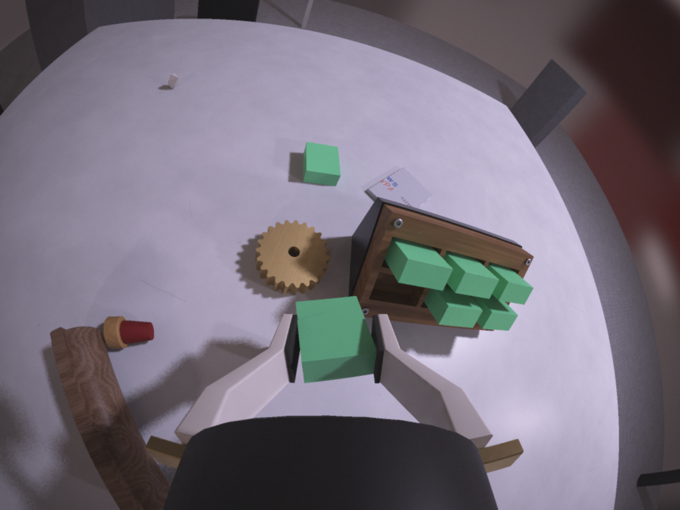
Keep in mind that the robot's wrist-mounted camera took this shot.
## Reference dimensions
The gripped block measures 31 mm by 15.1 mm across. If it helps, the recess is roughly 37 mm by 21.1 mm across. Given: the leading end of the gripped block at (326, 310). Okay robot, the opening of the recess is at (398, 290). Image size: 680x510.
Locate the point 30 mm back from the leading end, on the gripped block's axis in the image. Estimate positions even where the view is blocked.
(336, 353)
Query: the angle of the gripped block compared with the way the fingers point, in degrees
12°
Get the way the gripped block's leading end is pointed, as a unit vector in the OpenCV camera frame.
[-0.18, -0.49, 0.86]
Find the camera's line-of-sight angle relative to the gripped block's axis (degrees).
41°
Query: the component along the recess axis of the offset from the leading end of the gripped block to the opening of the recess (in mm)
34.0 mm
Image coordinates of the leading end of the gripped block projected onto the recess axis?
(416, 321)
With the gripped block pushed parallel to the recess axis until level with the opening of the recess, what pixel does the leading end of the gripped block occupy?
(322, 278)
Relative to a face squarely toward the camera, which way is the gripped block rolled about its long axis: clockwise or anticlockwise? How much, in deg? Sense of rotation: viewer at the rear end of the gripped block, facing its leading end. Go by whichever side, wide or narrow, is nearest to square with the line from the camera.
clockwise, 9°
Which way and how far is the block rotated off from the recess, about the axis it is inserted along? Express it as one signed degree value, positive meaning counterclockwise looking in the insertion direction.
+16°
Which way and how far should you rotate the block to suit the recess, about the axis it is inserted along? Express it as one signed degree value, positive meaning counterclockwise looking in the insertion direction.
-16°
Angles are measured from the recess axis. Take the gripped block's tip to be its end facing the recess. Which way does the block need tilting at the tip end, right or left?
Right
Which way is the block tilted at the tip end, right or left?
Left
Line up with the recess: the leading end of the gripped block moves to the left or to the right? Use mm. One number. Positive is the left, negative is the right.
-43.8
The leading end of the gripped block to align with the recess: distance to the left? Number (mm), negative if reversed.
-43.8
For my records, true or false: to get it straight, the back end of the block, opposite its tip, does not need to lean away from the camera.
True
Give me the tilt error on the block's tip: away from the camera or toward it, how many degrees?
Toward the camera, 5°
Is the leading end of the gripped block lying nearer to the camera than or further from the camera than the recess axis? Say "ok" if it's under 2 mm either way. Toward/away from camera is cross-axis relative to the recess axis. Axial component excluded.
nearer
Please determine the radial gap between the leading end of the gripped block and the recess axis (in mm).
53.0 mm
